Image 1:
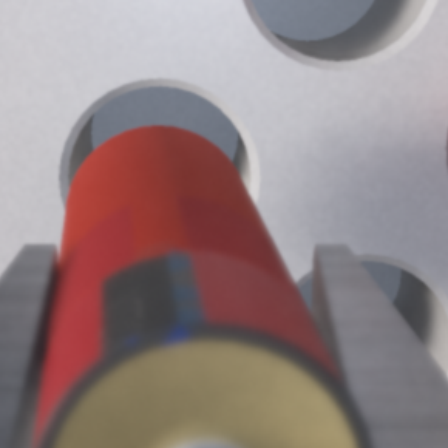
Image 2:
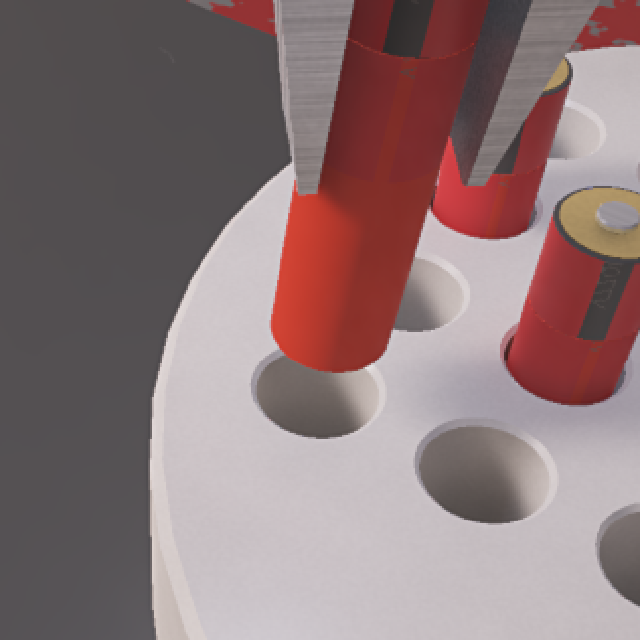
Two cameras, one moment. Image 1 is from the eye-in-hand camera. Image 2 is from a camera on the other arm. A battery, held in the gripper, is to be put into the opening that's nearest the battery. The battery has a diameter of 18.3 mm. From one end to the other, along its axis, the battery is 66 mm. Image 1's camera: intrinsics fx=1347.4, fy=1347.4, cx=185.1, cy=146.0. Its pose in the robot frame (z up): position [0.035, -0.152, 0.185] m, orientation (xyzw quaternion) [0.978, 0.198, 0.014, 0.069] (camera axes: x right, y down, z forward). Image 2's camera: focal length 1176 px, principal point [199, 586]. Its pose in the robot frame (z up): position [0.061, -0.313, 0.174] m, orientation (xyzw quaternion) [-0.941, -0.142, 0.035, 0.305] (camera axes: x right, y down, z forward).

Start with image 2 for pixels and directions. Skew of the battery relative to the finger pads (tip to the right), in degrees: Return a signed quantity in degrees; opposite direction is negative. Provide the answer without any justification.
-3.4
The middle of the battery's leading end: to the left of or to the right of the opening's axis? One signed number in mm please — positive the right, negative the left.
0
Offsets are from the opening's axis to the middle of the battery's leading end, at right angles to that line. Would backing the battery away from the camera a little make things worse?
No
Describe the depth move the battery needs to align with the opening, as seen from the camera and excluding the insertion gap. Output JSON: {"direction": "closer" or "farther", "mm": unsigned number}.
{"direction": "farther", "mm": 1}
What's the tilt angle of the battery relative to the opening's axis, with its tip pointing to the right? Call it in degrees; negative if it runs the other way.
-3.8
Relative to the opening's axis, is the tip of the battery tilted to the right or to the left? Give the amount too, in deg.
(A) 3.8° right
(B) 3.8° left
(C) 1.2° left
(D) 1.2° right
B
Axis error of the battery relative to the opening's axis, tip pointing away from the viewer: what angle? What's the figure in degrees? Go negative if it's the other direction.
1.0
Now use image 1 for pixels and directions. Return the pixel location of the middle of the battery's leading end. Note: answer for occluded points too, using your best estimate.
[157, 215]
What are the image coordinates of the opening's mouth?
[159, 178]
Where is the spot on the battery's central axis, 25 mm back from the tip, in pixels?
[169, 283]
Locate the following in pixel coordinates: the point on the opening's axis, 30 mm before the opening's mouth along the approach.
[152, 234]
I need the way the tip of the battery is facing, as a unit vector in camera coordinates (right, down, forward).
[-0.06, -0.17, 0.98]
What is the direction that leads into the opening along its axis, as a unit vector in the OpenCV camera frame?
[0.00, -0.14, 0.99]
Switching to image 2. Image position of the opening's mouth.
[318, 388]
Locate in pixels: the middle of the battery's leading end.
[329, 331]
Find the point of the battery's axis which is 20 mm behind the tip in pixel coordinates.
[354, 223]
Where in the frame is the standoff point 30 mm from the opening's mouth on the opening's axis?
[340, 234]
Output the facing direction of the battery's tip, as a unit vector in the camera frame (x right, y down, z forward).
[-0.08, 0.56, 0.82]
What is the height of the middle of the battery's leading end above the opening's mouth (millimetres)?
13 mm
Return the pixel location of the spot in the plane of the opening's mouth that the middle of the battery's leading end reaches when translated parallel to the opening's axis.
[320, 394]
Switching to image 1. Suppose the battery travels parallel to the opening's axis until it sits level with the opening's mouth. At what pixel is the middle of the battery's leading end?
[160, 191]
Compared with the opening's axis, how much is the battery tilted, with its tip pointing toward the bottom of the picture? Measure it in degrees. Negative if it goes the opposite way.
-2.0
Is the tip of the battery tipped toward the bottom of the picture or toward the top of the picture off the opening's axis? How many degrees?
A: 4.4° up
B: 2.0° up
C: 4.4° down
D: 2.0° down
B
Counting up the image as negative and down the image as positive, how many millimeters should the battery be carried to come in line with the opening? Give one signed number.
-1 mm
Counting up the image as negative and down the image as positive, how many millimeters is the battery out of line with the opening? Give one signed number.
+1 mm
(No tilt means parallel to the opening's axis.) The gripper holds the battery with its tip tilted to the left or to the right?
The tip is tilted to the left.
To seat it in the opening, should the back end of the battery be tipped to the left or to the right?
left
